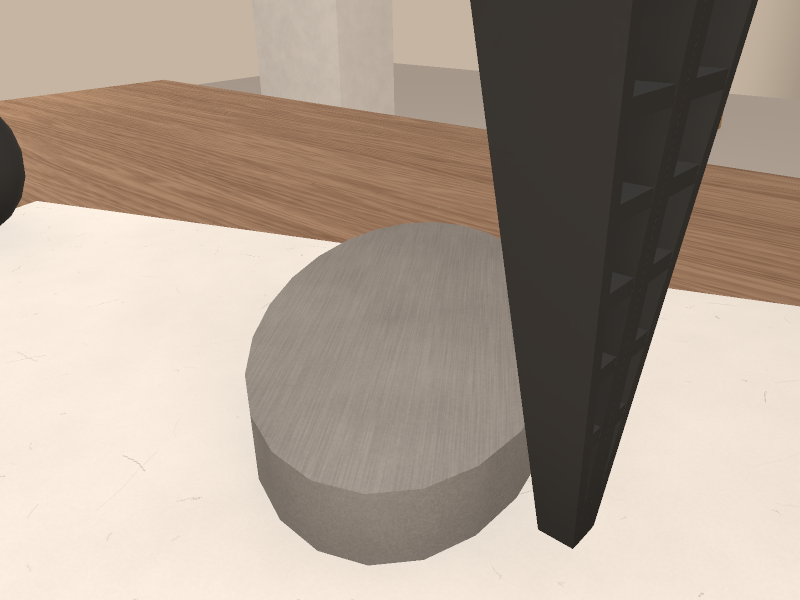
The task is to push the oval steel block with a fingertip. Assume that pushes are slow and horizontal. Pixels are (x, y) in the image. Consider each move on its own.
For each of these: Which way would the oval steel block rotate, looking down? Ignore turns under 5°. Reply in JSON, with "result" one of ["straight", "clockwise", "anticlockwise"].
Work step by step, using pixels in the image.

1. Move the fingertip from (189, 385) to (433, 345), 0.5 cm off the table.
Center of mass: (411, 337)
The line of the push goes through the center of mass.
That leaves almost no lever to turn it.
Answer: {"result": "straight"}

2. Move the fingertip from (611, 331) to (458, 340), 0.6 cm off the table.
Center of mass: (411, 337)
Looking along the push, its line passes 0.2 cm right of the center of mass.
That leaves almost no lever to turn it.
Answer: {"result": "straight"}
